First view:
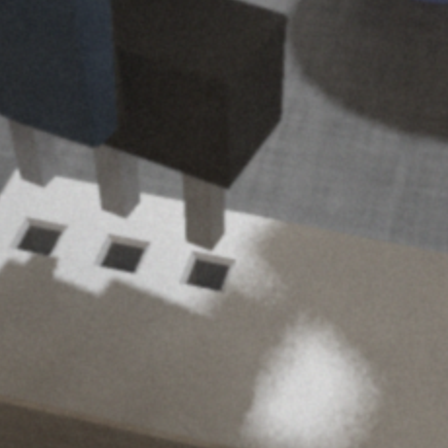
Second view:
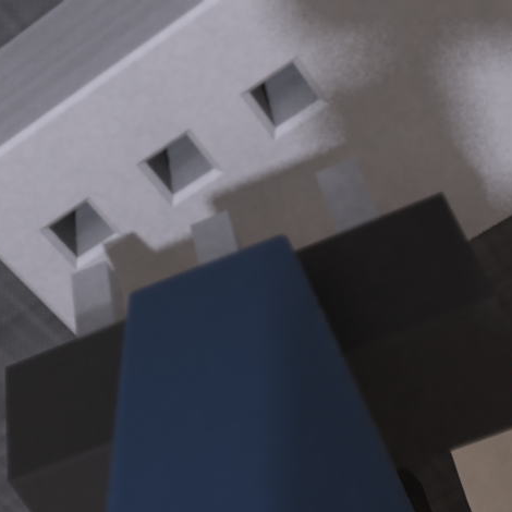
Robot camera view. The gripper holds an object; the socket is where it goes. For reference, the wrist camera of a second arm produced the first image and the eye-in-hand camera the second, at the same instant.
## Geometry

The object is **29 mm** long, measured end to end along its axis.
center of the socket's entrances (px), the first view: (122, 254)
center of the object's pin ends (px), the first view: (121, 205)
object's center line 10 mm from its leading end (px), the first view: (113, 143)
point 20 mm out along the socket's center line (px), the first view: (108, 136)
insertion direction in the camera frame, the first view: [-0.04, 0.61, 0.80]
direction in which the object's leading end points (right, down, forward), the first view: [-0.04, 0.61, 0.80]
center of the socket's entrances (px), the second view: (180, 169)
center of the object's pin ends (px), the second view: (215, 232)
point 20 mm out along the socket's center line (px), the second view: (209, 290)
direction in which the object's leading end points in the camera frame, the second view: [-0.08, -0.66, 0.75]
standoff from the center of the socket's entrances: 11 mm
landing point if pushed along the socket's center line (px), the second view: (200, 172)
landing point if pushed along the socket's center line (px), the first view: (127, 263)

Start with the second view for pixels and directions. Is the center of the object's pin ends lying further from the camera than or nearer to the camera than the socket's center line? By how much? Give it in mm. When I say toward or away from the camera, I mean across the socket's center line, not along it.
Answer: further, 1 mm

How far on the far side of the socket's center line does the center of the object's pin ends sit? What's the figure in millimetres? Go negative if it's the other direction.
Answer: 1

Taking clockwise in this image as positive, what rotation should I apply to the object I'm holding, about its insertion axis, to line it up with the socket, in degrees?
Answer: -12°

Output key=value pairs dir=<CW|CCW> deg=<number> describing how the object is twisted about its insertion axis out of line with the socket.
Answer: dir=CW deg=12

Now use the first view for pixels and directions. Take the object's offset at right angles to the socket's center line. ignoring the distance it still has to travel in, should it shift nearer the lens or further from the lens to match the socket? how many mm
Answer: further from the lens, 2 mm

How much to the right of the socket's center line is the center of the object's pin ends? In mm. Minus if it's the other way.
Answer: 1
